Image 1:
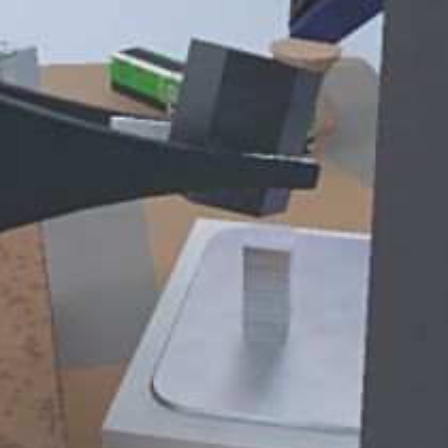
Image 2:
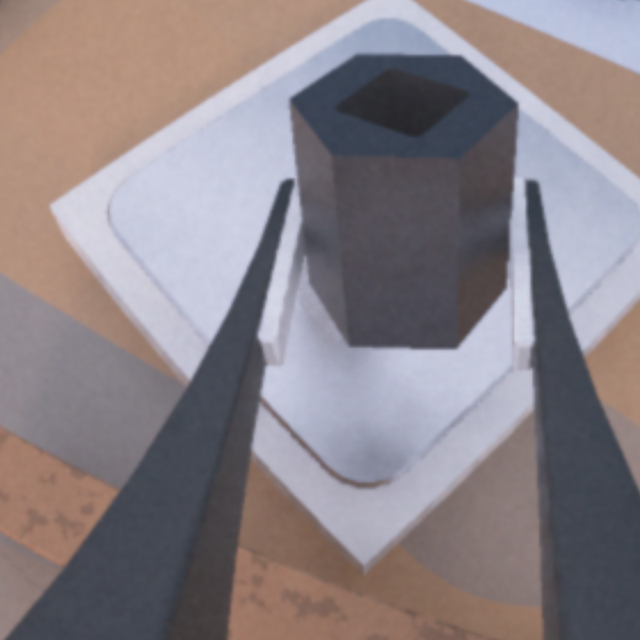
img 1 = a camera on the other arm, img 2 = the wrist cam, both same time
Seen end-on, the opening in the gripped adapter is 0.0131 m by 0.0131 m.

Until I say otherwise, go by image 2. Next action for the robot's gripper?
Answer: Tilt the gripped adapter's top 6 degrees right and 20 degrees to the near side, pivoting on its lower end. Roll it 12 degrees clockwise, as seen from its top. Move the gripped adapter 12 mm left and 23 mm to the far side. Then guide it straight on.
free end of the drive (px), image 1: (270, 236)
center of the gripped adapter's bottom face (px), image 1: (222, 198)
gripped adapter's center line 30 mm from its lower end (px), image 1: (256, 65)
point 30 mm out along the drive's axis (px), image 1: (274, 130)
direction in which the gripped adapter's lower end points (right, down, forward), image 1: [-0.25, 0.94, 0.25]
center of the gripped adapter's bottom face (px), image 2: (407, 287)
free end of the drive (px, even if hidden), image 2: (338, 230)
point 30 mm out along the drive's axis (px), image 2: (340, 131)
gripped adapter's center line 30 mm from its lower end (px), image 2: (403, 115)
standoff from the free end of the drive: 23 mm
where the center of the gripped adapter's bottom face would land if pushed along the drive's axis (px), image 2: (398, 347)
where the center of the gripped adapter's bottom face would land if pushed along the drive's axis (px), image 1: (222, 282)
